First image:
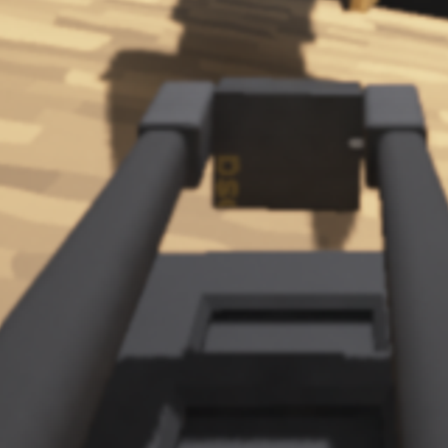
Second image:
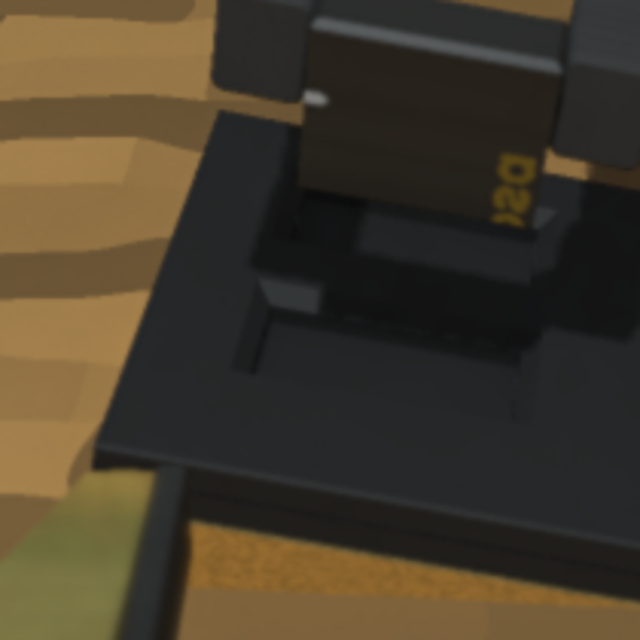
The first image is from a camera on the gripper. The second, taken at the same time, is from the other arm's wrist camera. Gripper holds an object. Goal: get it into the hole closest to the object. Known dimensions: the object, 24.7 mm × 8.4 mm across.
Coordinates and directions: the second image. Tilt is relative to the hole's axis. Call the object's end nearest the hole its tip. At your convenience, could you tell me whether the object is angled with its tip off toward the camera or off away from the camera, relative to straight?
Away

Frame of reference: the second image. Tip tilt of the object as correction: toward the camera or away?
As correction, the tip should be tilted 5° toward the camera.

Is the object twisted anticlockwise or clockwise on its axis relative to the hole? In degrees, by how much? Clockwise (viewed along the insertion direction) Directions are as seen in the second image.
clockwise, 1°

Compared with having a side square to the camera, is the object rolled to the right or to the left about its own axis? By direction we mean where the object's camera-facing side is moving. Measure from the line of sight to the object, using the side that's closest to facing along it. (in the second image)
left

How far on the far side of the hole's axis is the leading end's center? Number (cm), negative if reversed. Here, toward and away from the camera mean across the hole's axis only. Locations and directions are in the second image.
0.0

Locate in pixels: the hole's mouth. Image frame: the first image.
(290,320)

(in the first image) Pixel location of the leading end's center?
(287,203)

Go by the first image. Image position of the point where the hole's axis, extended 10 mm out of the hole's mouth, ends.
(289,267)

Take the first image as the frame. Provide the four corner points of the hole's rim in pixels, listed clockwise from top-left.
(210,299), (373,299), (376,344), (198,344)

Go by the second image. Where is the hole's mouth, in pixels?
(391,350)

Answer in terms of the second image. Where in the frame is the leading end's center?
(420,187)

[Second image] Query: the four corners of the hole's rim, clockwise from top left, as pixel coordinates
(271,291), (524,339), (514,411), (250,362)

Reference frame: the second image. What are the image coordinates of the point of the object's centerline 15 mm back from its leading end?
(436,68)

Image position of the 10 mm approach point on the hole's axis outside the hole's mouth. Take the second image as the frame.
(402,278)

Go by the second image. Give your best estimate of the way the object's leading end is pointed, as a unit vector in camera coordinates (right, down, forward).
[-0.13, 0.64, 0.75]

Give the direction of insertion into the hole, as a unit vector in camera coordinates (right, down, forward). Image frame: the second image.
[-0.16, 0.71, 0.69]

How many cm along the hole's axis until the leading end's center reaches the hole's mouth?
2.2 cm

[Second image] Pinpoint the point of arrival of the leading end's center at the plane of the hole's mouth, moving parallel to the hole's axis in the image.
(394,349)

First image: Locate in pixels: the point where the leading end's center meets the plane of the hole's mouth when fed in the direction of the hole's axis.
(288,321)
